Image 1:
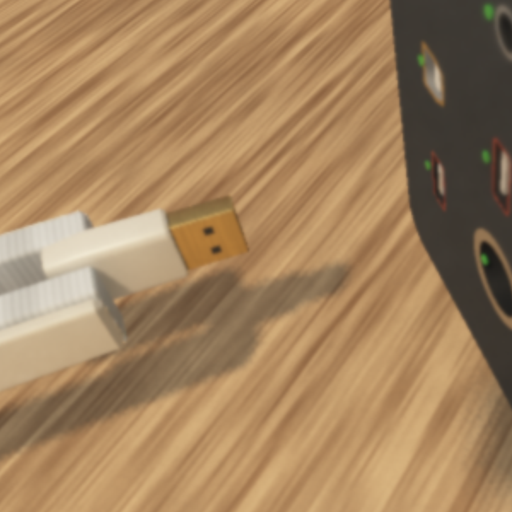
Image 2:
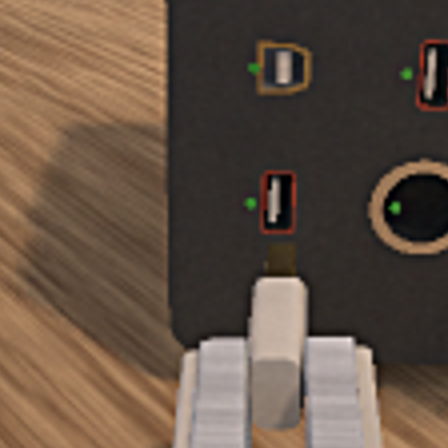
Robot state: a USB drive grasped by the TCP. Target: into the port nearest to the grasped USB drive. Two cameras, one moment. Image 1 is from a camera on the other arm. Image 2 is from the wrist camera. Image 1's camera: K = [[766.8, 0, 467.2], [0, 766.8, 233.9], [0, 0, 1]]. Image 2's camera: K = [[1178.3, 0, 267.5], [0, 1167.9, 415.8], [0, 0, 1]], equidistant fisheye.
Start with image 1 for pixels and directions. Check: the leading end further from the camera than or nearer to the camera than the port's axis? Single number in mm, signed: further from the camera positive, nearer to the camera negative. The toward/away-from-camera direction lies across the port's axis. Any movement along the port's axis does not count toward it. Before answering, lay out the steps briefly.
Image 1: leading end at (240, 223), port at (438, 181)
Image 2: leading end at (283, 275), port at (278, 203)
Let g be the gap along the axis, d the offset away from image 1's camera, and s the offset downward in image 1
s ≈ -4.7 mm
In image 1 it looks 38.8 mm out along the axis: 0.97 g + 0.25 d = 38.8
In image 2 it looks 0.7 mm across the axis (right is positive): -0.7 d + 0.72 s = 0.7
Solving: g = 41.5 mm, d = -5.8 mm
Final answer: -5.8
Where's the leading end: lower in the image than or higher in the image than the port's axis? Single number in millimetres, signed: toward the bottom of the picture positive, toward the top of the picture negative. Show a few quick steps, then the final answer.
Leading end at (240, 223), port at (438, 181)
Gap along the axis ≈ 41.6 mm
Pushed straight in, it lands at (438, 158)
Its miss has a component of 22.3 px toward the top of the picture
Scale that way ≈ 4.77 px/mm
Offset = 22.3 / 4.77 = 4.7 mm
Final answer: -4.7
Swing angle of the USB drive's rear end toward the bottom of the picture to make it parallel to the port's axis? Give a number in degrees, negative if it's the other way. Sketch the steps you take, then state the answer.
Leading end at (240, 223)
20 mm back along its center line: (133, 255)
If it were straight, that would be at (134, 258)
The difference has a component of 2.9 px toward the top of the picture
At about 5.41 px/mm, that's 2.9 / 5.41 = 0.5 mm
Its rear end leans asin(0.5 / 20) = 1° that way, so its leading end points toward the bottom of the picture
Final answer: +1
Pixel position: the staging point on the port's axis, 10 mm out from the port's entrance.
(395, 196)
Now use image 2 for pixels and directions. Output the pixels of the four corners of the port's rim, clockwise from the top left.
(266, 173), (293, 174), (290, 232), (264, 231)
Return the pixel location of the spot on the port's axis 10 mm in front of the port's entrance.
(278, 226)
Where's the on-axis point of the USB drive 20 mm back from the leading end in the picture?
(278, 341)
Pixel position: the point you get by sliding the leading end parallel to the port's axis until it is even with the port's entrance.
(281, 169)
